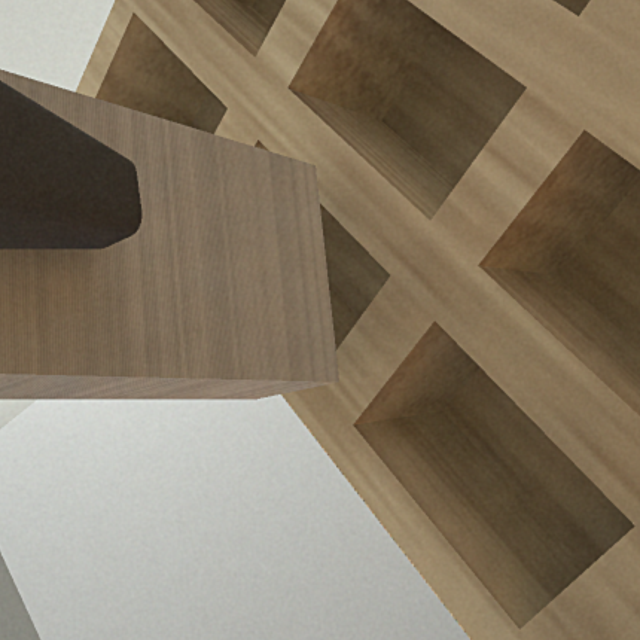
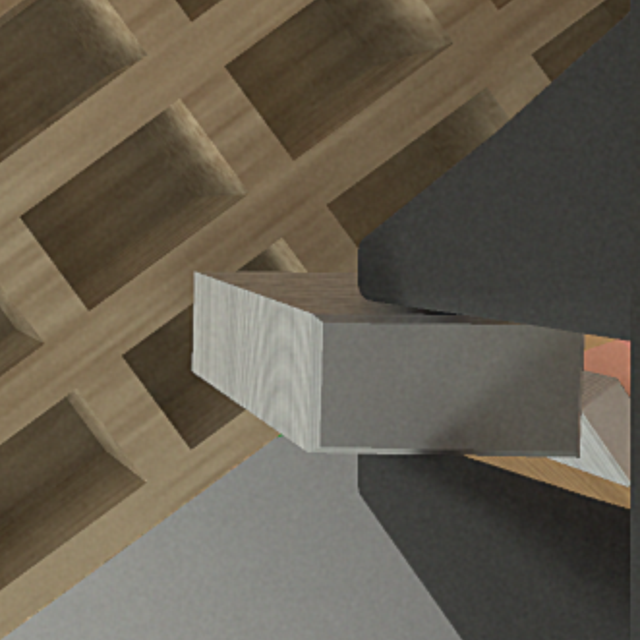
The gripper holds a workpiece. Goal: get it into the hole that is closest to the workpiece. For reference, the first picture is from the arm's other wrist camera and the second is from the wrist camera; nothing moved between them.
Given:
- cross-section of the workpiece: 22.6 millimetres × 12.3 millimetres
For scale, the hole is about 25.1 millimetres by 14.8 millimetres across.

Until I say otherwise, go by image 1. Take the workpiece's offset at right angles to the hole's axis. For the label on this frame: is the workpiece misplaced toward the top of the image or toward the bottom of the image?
Bottom
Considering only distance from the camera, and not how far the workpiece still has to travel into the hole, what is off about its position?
It is too close to the camera
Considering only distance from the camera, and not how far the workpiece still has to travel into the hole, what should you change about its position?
Move it farther from the camera
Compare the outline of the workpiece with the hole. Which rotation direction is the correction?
Counterclockwise
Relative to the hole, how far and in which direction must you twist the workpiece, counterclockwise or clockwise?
Twist it 36.3° counterclockwise.
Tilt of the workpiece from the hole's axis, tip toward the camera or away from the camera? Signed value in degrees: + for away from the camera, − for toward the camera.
-4.7
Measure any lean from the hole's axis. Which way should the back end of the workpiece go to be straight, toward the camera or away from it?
Toward the camera, by 4.7°.
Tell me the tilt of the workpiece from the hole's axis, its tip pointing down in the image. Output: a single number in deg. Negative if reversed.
3.2
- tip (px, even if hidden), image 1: (289, 286)
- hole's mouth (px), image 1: (285, 255)
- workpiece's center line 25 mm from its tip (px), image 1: (77, 255)
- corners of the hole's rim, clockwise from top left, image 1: (258, 139), (390, 275), (315, 379), (201, 239)
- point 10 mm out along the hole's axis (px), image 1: (222, 248)
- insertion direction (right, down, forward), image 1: [0.66, 0.00, 0.75]
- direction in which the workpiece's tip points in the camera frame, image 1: [0.72, 0.07, 0.70]
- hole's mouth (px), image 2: (236, 343)
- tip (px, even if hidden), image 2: (286, 321)
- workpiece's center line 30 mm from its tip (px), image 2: (411, 371)
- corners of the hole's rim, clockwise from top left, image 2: (121, 355), (282, 237), (351, 332), (190, 450)
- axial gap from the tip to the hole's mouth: 3.9 mm
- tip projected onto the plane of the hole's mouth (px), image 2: (272, 318)
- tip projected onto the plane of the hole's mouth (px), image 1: (313, 287)
